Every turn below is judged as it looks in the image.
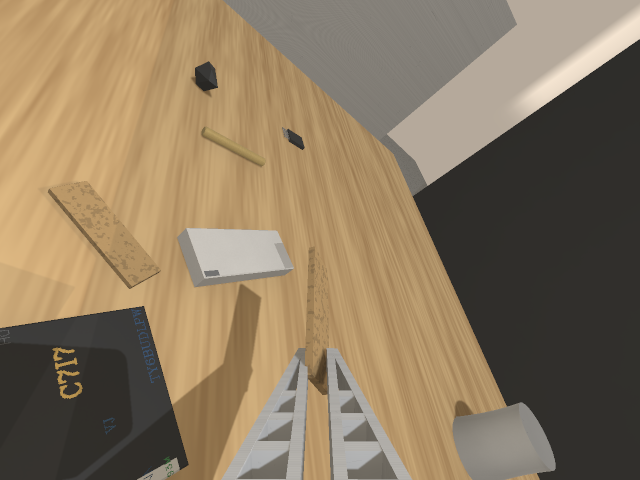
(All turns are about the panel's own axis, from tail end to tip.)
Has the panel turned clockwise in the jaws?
no
